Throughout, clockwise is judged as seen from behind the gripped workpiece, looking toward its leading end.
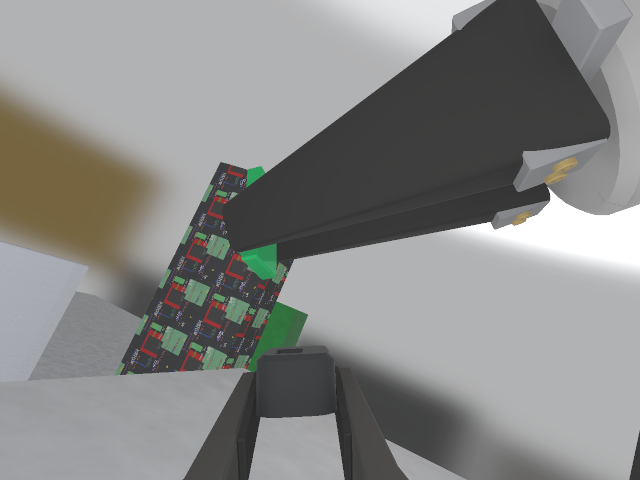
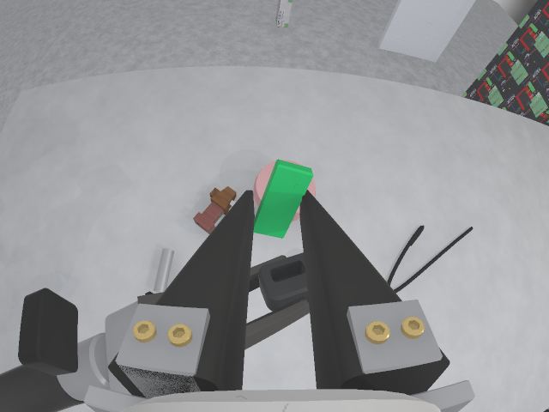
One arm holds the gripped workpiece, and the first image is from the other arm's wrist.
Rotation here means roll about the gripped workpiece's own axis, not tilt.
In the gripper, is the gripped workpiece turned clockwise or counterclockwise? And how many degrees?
Counterclockwise, 3 deg
